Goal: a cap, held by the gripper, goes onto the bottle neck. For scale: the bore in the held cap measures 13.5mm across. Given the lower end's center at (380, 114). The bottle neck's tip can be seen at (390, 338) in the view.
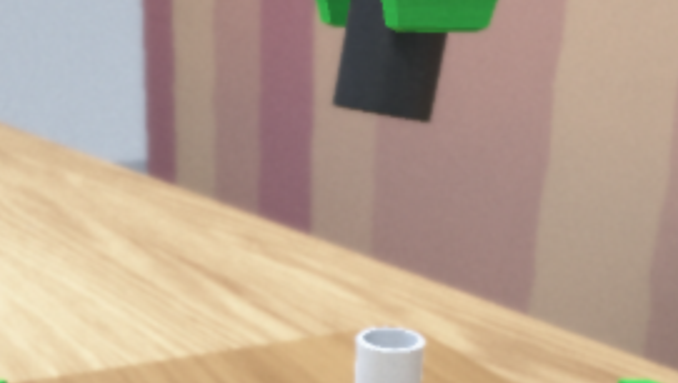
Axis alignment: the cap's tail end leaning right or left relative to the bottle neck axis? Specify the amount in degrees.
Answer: 8 deg right
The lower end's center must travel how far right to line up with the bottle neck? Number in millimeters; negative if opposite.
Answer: 3.7
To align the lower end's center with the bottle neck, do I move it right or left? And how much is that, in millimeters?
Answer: 3.7 mm right
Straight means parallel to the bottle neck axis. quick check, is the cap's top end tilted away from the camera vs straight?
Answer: yes
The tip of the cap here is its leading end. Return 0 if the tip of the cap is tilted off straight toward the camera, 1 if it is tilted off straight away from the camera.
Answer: 0
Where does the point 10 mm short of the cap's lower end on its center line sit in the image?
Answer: (392, 52)
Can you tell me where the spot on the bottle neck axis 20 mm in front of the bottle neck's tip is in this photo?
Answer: (397, 227)
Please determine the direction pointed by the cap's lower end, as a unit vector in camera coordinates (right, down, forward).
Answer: [-0.17, 0.97, 0.20]
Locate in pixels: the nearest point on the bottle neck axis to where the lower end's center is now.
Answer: (403, 115)
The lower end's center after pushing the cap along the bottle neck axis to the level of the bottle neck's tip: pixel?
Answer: (369, 336)
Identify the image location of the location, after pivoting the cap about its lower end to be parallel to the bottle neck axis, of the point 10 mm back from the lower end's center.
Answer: (383, 51)
